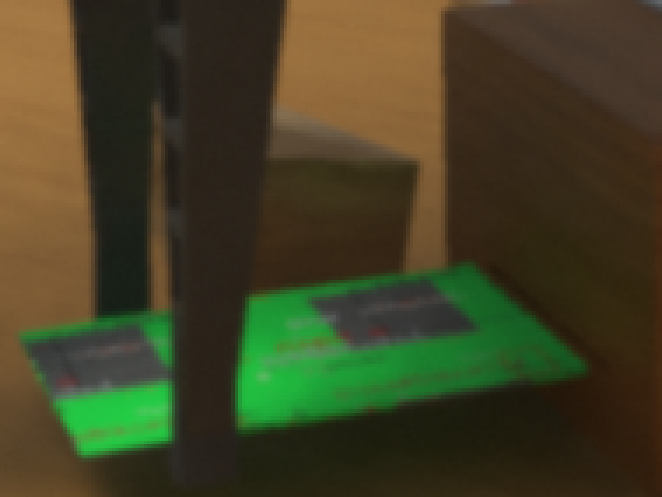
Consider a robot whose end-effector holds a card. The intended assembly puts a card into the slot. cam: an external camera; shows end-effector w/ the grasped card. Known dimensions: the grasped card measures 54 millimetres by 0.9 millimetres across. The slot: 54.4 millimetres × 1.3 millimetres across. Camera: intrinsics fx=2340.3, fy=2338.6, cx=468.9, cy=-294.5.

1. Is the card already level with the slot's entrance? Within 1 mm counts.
no

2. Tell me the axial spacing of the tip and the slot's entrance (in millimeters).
3.2

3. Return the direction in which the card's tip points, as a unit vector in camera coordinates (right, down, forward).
[0.93, -0.06, 0.36]

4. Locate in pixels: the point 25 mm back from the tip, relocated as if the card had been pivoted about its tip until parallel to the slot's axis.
[395, 337]

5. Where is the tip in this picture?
[527, 315]

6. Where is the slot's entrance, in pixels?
[544, 312]

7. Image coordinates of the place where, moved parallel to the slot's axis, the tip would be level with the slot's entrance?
[544, 312]

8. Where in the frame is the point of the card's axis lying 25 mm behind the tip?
[395, 336]
